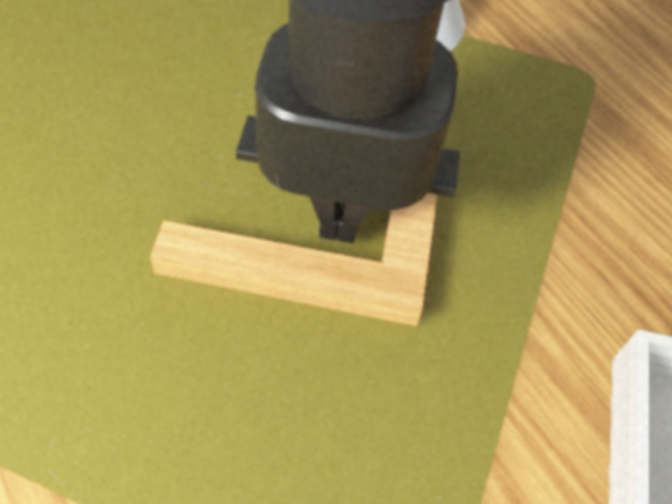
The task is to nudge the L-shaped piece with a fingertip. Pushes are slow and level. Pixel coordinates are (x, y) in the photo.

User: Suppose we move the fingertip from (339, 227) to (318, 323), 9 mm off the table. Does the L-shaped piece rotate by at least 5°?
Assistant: No

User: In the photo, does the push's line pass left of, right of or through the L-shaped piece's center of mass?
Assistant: Through it

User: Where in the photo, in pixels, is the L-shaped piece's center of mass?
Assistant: (336, 247)

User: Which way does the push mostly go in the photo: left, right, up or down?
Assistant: down
